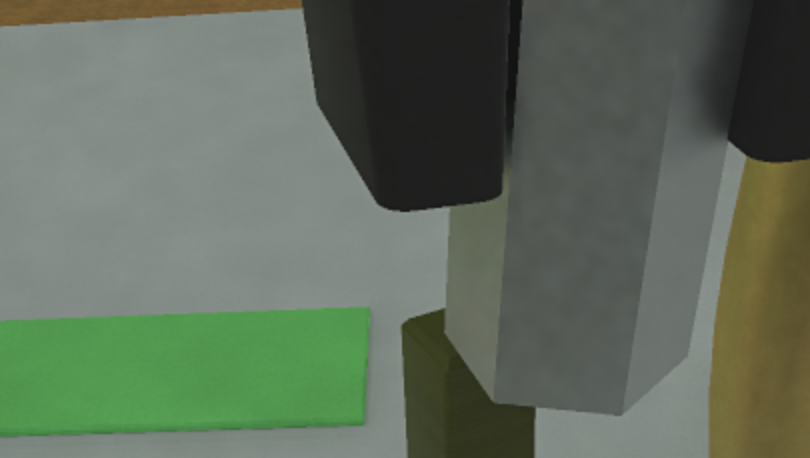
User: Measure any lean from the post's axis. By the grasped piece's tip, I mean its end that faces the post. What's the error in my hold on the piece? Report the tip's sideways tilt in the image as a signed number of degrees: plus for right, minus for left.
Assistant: -3°
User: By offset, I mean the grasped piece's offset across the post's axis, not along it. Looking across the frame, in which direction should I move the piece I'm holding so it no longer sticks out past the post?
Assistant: To the left.
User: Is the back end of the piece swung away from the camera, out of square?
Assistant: No
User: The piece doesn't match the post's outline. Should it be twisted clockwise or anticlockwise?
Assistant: anticlockwise
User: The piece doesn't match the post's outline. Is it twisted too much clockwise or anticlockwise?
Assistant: clockwise
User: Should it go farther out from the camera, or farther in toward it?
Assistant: Farther out from the camera, 5 mm.
